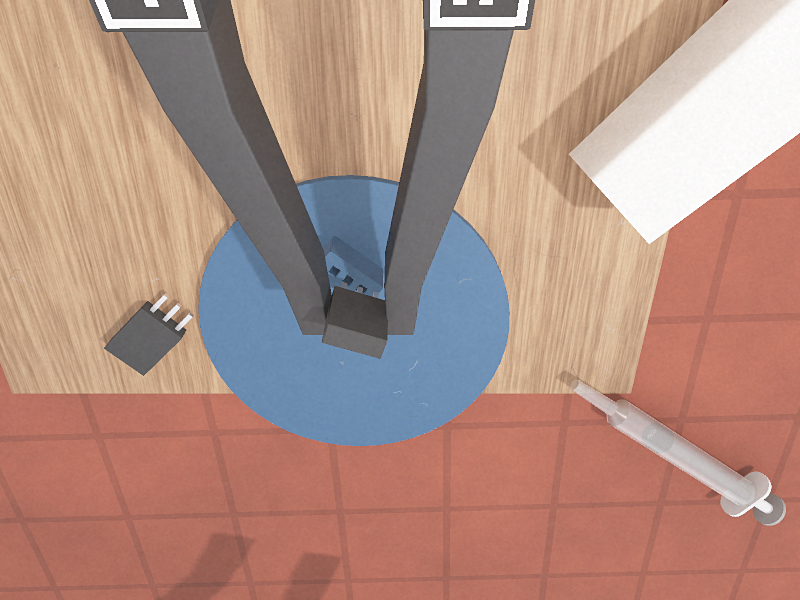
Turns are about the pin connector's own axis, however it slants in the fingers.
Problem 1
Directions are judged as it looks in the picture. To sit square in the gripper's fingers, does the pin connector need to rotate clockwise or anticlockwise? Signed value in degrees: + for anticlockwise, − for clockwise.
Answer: 19
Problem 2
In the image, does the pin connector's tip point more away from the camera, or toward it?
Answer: Away
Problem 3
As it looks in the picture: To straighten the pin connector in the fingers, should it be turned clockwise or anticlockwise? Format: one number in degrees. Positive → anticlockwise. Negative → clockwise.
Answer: 19
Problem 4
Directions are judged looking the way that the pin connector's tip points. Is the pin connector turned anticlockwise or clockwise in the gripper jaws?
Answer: Clockwise
